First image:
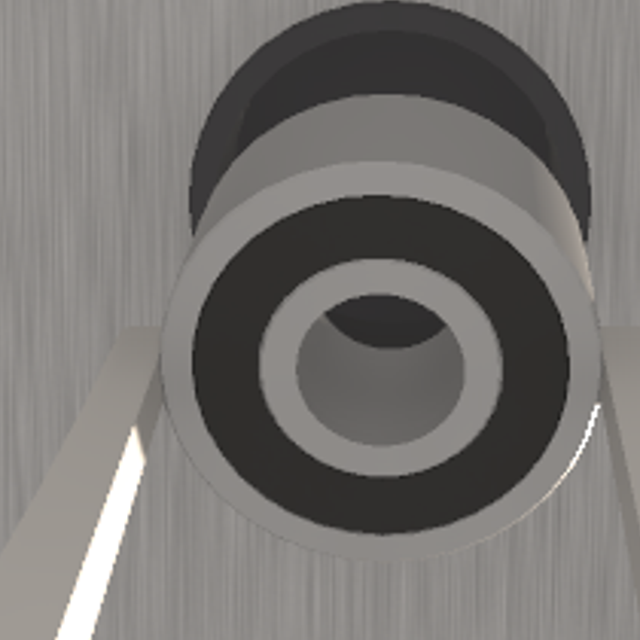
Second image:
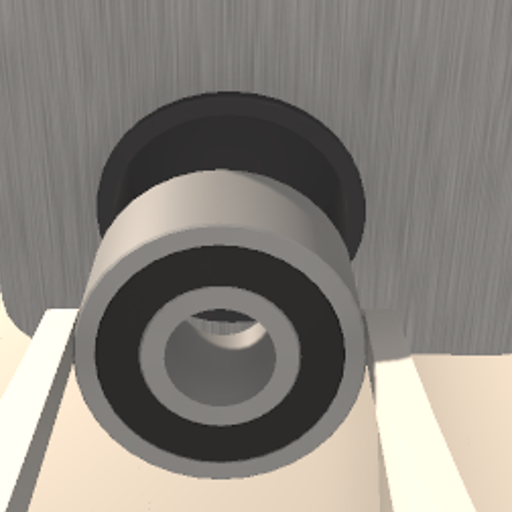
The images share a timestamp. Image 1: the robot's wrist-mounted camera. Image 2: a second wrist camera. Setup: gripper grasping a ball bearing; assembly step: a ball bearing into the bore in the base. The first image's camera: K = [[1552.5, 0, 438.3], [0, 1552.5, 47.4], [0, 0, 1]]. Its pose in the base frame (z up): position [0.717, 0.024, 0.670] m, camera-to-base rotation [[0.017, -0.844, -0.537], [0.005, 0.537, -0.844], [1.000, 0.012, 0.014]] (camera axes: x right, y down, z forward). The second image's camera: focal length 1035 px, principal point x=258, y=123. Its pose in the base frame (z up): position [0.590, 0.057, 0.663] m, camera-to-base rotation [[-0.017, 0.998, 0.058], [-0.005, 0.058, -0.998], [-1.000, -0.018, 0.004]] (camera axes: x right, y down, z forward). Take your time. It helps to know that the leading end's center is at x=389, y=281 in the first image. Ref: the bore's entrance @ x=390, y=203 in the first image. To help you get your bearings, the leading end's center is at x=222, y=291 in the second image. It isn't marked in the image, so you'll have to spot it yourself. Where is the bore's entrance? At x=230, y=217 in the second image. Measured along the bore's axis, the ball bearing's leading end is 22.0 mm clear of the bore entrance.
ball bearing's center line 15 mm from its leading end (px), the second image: x=220, y=348
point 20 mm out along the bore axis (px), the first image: x=386, y=252
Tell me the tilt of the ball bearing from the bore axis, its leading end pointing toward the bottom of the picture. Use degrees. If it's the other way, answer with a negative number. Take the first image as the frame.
-9
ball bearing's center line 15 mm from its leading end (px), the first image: x=381, y=358
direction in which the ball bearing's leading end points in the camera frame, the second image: [-0.01, -0.33, 0.94]
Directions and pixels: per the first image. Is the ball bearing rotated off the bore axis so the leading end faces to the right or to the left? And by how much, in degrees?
right, 1°
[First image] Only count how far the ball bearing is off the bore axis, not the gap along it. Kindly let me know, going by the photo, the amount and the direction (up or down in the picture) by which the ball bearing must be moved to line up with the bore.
Up, 2.3 mm
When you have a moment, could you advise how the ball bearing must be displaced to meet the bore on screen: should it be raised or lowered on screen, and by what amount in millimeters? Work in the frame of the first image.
Raised, 2.3 mm
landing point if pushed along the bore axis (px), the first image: x=393, y=224
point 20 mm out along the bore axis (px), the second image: x=226, y=295
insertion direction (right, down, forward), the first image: [-0.01, -0.13, 0.99]
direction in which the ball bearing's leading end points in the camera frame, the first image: [0.01, -0.28, 0.96]
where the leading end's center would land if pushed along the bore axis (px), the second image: x=228, y=205
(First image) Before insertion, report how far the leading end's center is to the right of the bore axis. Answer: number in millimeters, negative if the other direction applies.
0.3
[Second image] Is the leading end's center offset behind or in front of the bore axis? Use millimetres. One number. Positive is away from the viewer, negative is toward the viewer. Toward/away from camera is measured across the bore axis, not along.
-2.3
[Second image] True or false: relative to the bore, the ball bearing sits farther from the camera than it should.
False
